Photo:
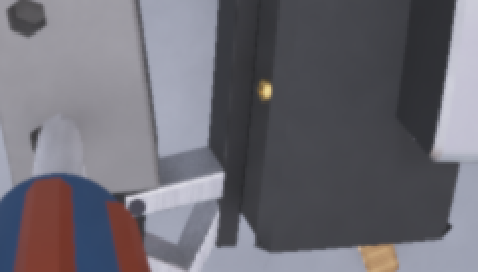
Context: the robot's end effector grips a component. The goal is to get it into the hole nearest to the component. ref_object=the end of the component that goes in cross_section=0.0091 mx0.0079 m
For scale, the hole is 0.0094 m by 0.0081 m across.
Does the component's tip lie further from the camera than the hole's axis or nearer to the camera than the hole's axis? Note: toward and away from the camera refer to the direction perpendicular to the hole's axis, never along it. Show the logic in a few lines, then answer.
Tip at [59, 132], hole at [48, 140]
Gap along the axis ≈ 3.6 mm
Pushed straight in, it lands at [61, 126]
Its miss has a component of 17.1 px nearer to the camera
Scale that way ≈ 4.02 px/mm
Offset = 17.1 / 4.02 = 4.3 mm
Answer: Nearer
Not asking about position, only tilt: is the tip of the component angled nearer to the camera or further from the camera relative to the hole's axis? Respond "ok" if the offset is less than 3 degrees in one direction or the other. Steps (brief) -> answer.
Tip at [59, 132]
50 mm back along its center line: [59, 187]
If it were straight, that would be at [34, 247]
The difference has a component of 59.8 px nearer to the camera
At about 5.2 px/mm, that's 59.8 / 5.2 = 11.5 mm
Its back end leans asin(11.5 / 50) = 13° that way, so its tip points further from the camera
Answer: Further
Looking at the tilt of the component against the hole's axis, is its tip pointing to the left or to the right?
Left
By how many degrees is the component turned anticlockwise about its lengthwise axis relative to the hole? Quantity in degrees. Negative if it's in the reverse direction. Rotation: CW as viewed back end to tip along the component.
-9
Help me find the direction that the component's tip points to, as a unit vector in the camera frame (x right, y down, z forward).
[0.01, -0.15, 0.99]
